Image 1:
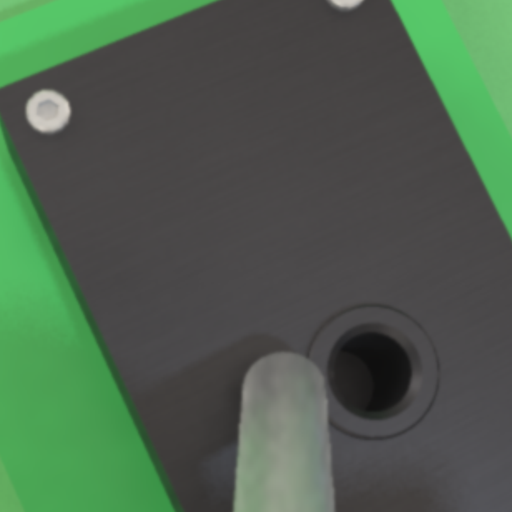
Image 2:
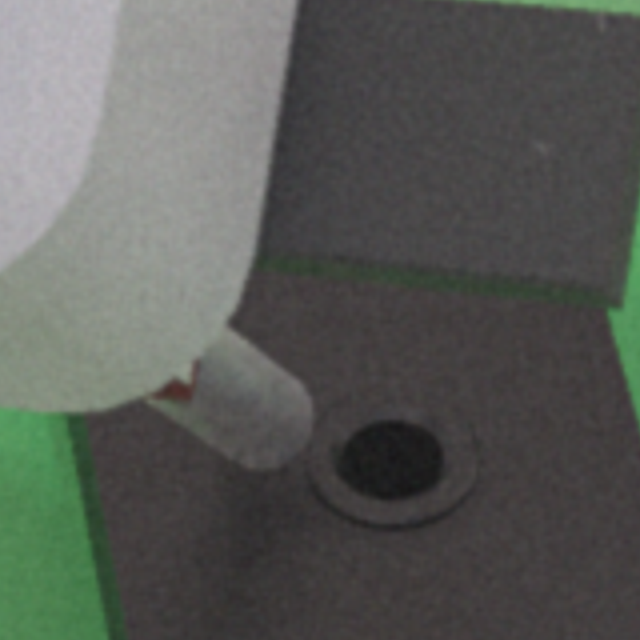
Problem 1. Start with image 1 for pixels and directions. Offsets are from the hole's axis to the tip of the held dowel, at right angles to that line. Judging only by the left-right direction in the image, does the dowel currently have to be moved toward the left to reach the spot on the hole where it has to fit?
No
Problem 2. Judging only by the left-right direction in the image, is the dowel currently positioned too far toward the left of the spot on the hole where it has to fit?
Yes
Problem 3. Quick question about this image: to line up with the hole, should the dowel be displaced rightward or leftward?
It should be displaced rightward.
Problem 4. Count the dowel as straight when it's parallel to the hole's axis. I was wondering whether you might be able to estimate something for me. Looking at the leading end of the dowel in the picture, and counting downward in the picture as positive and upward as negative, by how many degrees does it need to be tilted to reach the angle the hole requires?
+30°
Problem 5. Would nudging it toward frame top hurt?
No
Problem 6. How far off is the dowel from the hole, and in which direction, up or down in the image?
3 mm down
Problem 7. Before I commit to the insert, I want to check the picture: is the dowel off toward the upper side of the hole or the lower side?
It's off toward the lower side in the picture.
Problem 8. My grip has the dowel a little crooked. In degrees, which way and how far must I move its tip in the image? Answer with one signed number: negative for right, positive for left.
7°
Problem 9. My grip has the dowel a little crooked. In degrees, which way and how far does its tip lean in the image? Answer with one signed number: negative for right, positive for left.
-7°
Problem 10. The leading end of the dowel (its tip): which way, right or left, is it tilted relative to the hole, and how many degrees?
Right, 7°
